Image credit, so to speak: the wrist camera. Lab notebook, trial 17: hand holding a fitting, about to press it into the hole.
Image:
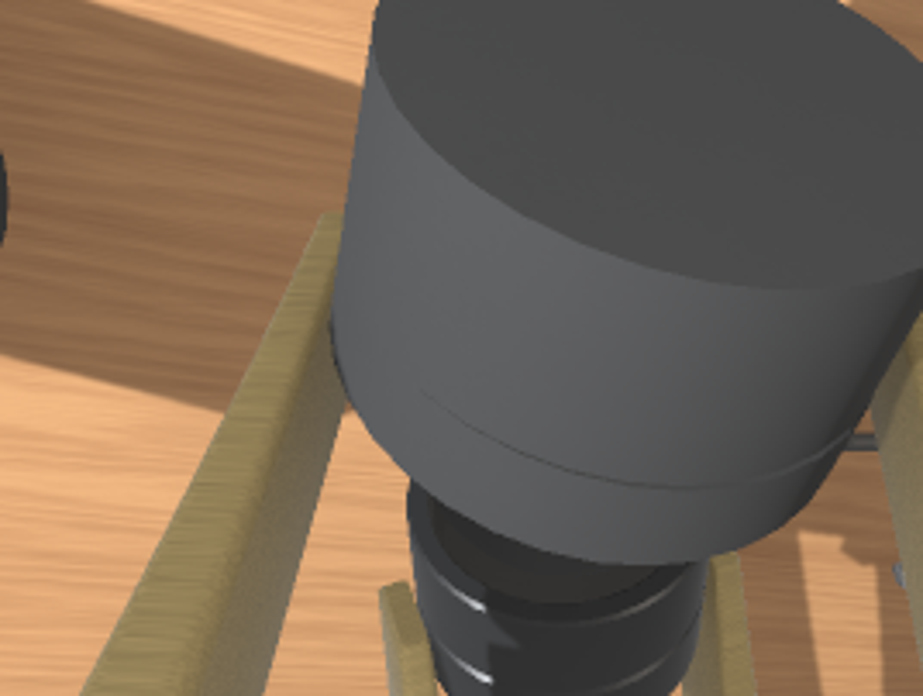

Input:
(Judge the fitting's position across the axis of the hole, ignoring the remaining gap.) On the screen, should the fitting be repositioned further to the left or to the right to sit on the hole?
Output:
It should be repositioned further to the right.
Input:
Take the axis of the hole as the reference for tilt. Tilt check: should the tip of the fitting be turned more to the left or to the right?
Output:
right
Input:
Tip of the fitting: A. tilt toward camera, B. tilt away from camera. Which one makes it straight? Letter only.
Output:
A
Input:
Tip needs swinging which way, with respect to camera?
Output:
Toward the camera.
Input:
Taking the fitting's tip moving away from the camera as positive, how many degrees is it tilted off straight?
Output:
2°
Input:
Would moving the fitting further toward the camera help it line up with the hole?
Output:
No
